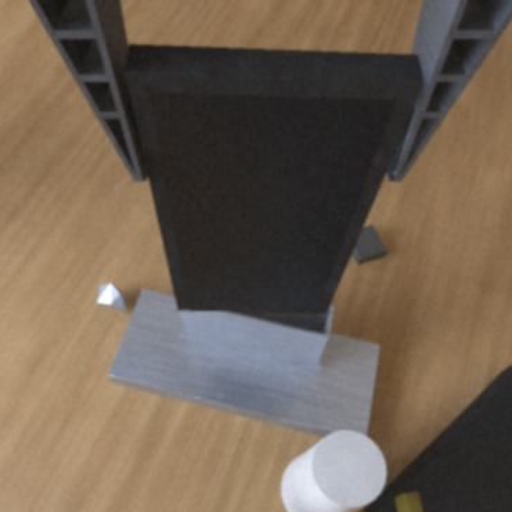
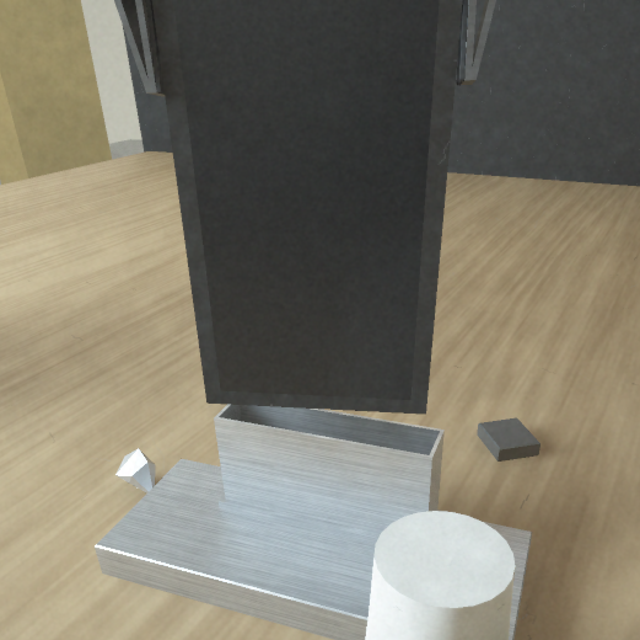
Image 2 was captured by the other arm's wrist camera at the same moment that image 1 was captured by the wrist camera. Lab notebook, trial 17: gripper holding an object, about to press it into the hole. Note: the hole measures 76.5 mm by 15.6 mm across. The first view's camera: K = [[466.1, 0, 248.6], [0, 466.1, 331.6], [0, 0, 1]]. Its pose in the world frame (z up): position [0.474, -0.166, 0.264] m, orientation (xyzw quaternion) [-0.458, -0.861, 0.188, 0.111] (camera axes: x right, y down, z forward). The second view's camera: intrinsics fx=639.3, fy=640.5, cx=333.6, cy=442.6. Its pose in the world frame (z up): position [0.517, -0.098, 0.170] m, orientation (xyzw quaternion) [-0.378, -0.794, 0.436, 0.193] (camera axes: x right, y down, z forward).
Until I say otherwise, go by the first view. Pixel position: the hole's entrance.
[256, 303]
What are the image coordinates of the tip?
[252, 302]
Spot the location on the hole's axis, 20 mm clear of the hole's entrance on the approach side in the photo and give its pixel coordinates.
[257, 283]
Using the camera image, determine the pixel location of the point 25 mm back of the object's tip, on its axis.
[255, 275]
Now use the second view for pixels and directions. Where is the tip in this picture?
[316, 400]
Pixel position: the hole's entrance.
[326, 423]
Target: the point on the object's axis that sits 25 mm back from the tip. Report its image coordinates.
[315, 330]
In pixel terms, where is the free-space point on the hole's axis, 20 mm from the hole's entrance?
[324, 371]
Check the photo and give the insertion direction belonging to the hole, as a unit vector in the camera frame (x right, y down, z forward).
[0.02, 0.84, 0.55]
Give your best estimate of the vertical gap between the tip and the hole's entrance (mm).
12.5
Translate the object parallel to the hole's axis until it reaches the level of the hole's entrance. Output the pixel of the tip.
[318, 433]
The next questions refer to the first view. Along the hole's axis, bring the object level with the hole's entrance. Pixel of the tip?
[252, 314]
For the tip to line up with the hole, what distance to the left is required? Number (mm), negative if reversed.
-1.7
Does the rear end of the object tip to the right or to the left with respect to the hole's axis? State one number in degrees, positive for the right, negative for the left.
1
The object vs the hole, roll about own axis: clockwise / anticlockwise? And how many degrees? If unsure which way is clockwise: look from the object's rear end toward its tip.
14° anticlockwise
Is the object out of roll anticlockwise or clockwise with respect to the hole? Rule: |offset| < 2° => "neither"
anticlockwise
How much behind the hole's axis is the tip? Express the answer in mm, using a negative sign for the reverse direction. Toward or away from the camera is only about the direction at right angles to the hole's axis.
-6.4
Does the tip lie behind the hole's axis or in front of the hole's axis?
in front
